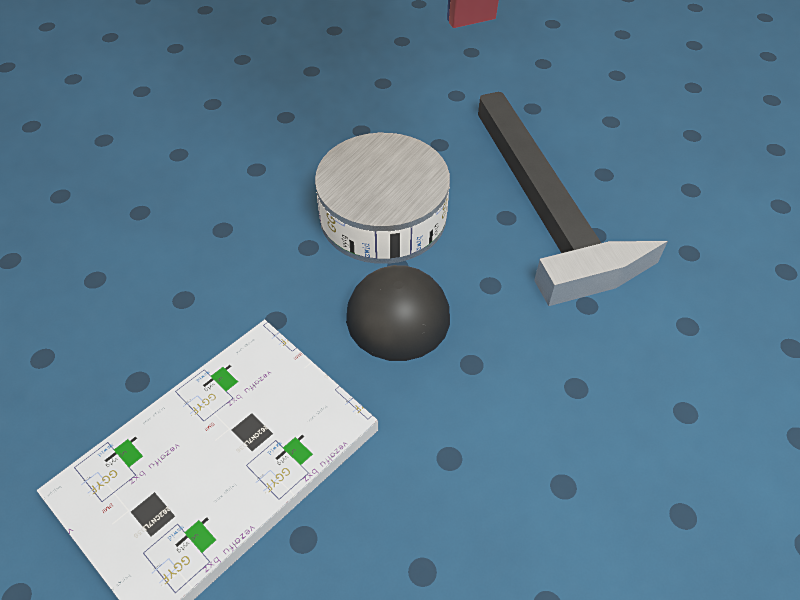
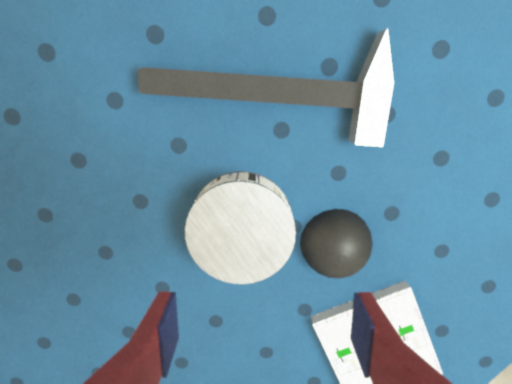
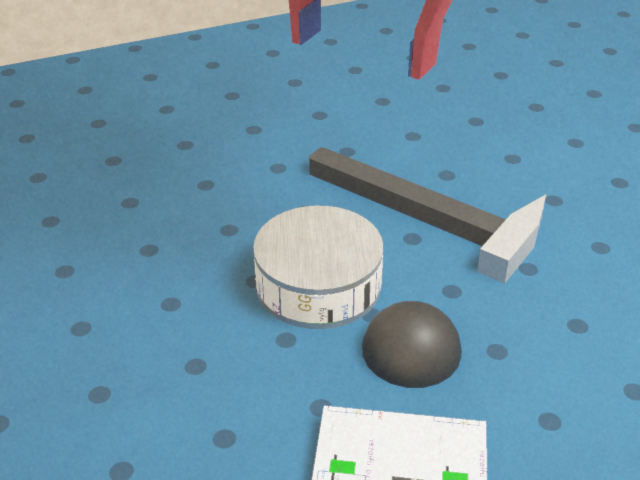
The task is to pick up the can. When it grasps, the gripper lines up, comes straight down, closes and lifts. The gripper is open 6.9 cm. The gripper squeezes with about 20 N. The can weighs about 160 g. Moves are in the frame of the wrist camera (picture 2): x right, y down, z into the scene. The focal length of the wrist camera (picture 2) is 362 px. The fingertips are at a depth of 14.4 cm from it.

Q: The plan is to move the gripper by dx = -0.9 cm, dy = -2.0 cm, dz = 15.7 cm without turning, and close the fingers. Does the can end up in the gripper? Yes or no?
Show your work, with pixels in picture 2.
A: Open fingertips: [207, 226] and [290, 226]
Their height above the table: 1.3 cm
Way in: a finger hits the can at [293, 224].
Answer: No

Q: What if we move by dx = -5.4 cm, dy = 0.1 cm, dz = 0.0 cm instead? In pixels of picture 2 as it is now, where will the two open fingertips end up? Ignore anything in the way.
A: [40, 318] and [214, 319]

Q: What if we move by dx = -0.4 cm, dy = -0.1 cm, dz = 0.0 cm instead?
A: [166, 311] and [340, 312]

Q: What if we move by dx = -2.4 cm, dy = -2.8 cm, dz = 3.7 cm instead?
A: [145, 234] and [283, 234]

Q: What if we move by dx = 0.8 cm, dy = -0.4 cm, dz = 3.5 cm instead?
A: [208, 282] and [348, 283]
